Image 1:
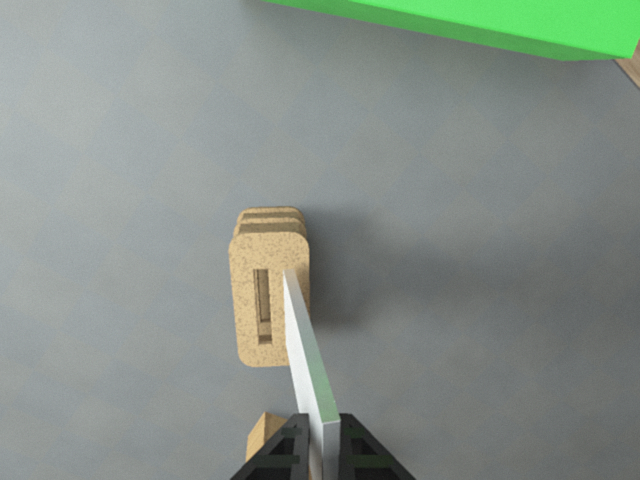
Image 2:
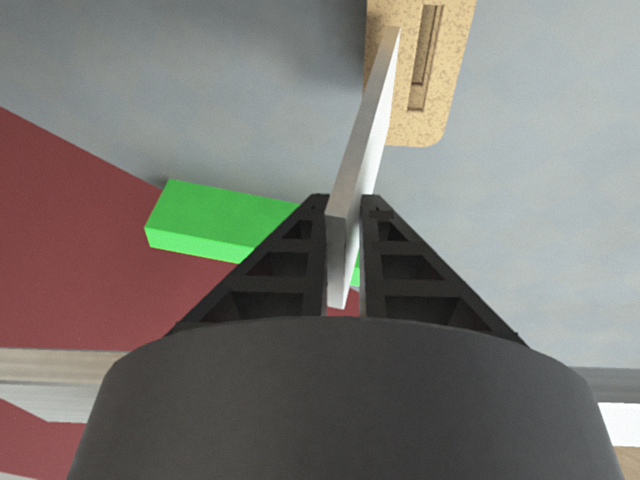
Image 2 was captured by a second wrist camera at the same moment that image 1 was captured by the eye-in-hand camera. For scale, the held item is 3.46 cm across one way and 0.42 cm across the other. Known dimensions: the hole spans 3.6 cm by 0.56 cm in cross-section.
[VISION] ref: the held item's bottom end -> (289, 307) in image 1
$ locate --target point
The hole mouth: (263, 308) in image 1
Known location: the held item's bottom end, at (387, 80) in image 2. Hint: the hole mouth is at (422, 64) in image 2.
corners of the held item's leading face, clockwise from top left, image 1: (283, 269), (293, 268), (296, 342), (286, 343)
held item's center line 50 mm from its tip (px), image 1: (311, 396)
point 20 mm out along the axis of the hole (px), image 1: (261, 337)
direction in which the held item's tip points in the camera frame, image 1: [-0.20, -0.38, 0.91]
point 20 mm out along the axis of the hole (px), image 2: (423, 99)
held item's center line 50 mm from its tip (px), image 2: (358, 184)
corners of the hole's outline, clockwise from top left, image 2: (423, 5), (442, 5), (422, 112), (406, 111)
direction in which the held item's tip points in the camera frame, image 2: [0.24, -0.77, 0.60]
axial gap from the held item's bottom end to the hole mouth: 5.2 mm
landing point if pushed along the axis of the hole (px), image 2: (388, 71)
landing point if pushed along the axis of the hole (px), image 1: (289, 300)
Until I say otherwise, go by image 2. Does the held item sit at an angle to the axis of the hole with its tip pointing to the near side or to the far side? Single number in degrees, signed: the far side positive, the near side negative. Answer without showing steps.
1
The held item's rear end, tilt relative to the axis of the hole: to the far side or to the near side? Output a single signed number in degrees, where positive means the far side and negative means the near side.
-1
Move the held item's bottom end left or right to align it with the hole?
right
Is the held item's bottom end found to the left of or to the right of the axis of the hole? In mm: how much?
left, 11.1 mm
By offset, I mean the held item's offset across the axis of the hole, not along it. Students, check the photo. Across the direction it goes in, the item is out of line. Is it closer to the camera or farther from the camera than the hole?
Farther
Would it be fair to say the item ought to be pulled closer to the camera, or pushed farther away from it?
pulled
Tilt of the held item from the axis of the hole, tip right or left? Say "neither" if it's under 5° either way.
right
